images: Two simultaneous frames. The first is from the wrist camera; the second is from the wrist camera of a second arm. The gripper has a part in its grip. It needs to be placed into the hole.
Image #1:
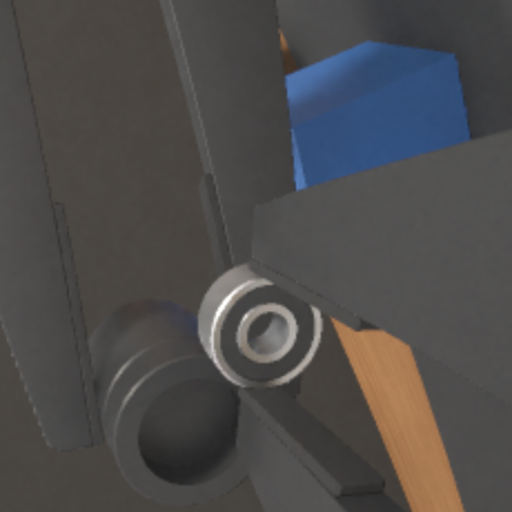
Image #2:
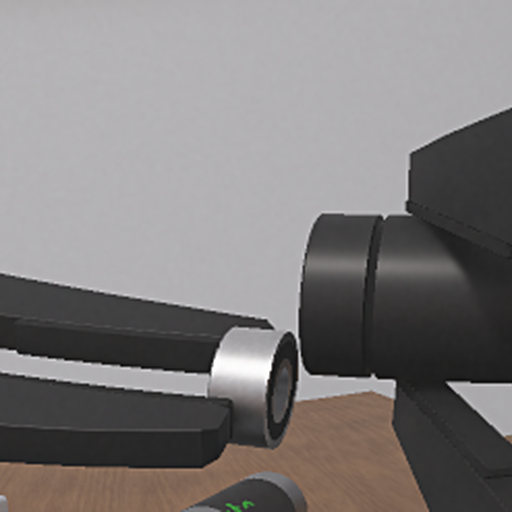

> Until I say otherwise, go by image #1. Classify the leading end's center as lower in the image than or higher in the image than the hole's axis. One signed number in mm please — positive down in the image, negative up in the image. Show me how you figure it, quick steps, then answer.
Leading end at (252, 317), hole at (193, 432)
Gap along the axis ≈ 0.9 mm
Pushed straight in, it lands at (250, 316)
Its miss has a component of 114.5 px up in the image
Scale that way ≈ 6.54 px/mm
Offset = 114.5 / 6.54 = 17.5 mm
Answer: -17.5

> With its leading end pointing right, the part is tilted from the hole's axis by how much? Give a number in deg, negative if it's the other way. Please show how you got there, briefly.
Leading end at (252, 317)
10 mm back along its center line: (272, 337)
If it were straight, that would be at (272, 335)
The difference has a component of 0.1 px left
At about 6.9 px/mm, that's 0.1 / 6.9 = 0.0 mm
Its rear end leans asin(0.0 / 10) = 0° that way
Answer: 0

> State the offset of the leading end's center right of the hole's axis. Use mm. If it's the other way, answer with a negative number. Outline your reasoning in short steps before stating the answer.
Leading end at (252, 317), hole at (193, 432)
Gap along the axis ≈ 0.9 mm
Pushed straight in, it lands at (250, 316)
Its miss has a component of 48.1 px right
Scale that way ≈ 6.52 px/mm
Offset = 48.1 / 6.52 = 7.4 mm
Answer: 7.4

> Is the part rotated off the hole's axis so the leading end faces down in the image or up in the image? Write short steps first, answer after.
Leading end at (252, 317)
10 mm back along its center line: (272, 337)
If it were straight, that would be at (272, 335)
The difference has a component of 2.7 px down in the image
At about 7.16 px/mm, that's 2.7 / 7.16 = 0.4 mm
Its rear end leans asin(0.4 / 10) = 2° that way, so its leading end points up in the image
Answer: Up
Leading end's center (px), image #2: (282, 390)
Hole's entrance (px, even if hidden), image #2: (316, 294)
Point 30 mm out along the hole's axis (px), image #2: (131, 282)
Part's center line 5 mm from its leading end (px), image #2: (247, 386)
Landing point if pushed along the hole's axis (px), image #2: (288, 391)
